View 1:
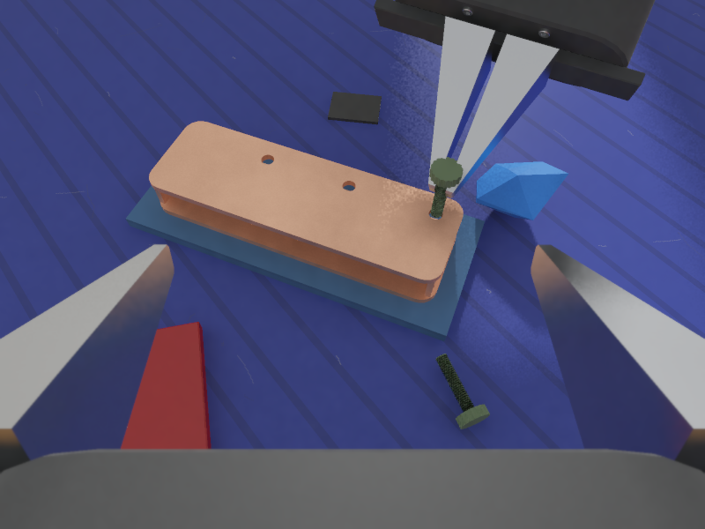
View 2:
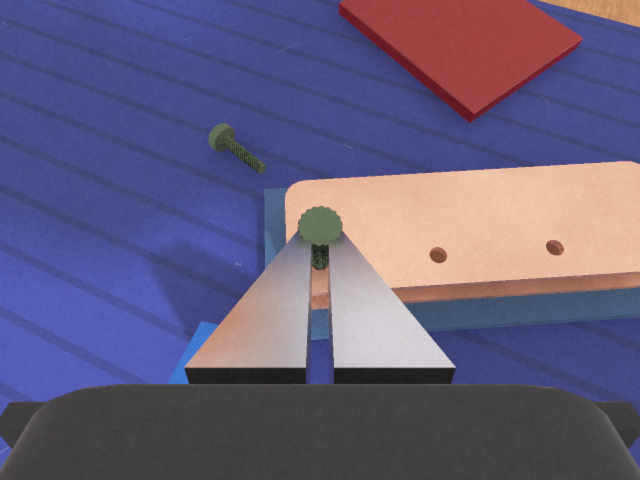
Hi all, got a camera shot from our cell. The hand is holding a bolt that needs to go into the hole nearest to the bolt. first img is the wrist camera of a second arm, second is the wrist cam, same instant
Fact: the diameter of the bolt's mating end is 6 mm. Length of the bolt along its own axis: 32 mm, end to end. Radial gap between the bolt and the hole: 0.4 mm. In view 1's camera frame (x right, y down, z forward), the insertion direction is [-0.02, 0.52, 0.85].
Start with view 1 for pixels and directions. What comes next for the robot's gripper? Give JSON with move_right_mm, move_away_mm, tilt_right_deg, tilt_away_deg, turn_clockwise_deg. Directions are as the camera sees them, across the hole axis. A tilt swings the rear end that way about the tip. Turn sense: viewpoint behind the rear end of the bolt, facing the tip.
{"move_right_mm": -0.2, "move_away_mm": -0.4, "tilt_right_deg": 0, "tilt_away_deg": 0, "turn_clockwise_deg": 0}
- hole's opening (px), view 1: (435, 213)
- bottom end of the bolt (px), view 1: (436, 213)
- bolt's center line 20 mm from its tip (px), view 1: (442, 187)
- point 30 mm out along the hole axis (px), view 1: (445, 173)
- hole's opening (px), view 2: (320, 262)
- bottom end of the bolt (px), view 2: (320, 263)
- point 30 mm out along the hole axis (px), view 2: (319, 227)
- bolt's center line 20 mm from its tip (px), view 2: (320, 241)
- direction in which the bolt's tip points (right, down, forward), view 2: [0.00, 0.42, 0.91]
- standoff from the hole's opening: 0.2 mm
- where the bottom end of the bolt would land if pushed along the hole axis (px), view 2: (320, 263)
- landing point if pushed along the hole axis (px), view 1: (436, 213)
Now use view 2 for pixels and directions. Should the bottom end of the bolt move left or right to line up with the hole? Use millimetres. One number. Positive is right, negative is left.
0.1
